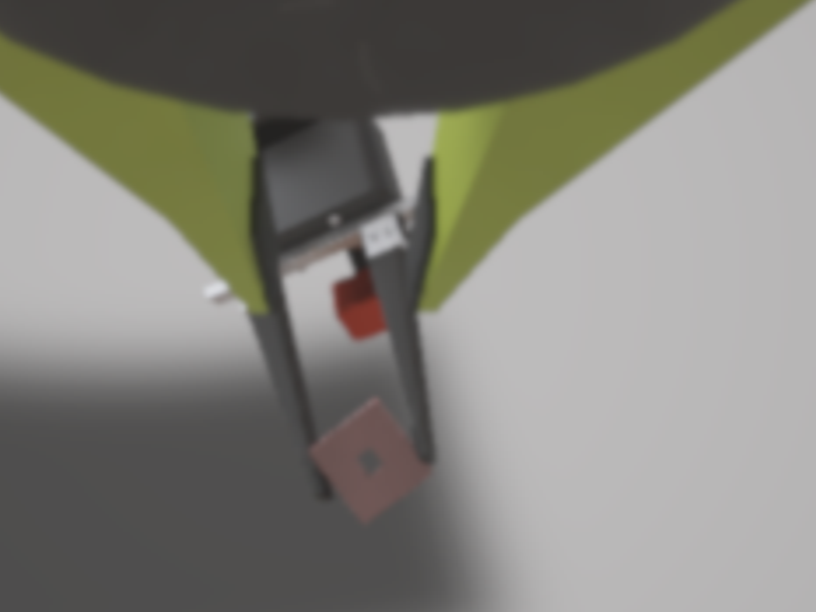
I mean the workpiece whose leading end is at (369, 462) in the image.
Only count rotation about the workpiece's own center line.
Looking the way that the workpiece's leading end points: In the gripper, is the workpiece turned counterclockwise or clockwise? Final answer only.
Clockwise
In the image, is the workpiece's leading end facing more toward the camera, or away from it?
Toward
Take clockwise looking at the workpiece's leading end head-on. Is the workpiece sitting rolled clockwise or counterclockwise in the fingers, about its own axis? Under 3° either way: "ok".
Counterclockwise
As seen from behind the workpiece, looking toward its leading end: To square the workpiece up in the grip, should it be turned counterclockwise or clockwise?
Counterclockwise
